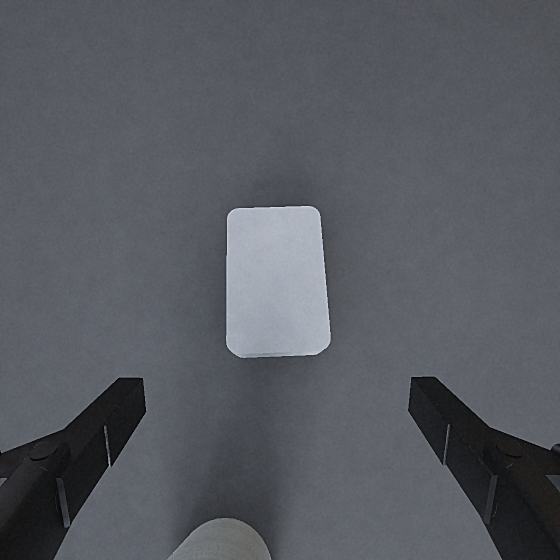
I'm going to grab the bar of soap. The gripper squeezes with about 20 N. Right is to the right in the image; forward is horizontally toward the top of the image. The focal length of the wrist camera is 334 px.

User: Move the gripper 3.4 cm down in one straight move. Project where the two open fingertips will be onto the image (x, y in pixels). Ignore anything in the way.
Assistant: (177, 392) and (376, 391)

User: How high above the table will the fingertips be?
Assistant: 7.8 cm

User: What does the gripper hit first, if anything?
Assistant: Nothing

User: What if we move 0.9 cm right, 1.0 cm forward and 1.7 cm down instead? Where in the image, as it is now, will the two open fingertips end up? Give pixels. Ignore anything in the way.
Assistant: (191, 363) and (412, 363)

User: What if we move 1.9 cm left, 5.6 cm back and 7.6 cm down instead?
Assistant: (150, 518) and (320, 516)

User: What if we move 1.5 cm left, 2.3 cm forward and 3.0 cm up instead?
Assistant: (41, 295) and (383, 295)

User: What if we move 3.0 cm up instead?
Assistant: (90, 399) and (463, 398)

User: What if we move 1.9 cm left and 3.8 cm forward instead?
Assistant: (102, 272) and (340, 272)

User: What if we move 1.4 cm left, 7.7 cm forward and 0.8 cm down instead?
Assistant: (140, 184) and (342, 185)

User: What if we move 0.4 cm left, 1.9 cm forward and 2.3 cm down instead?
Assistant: (161, 339) and (369, 339)

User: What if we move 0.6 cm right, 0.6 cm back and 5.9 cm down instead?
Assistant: (205, 404) and (376, 404)
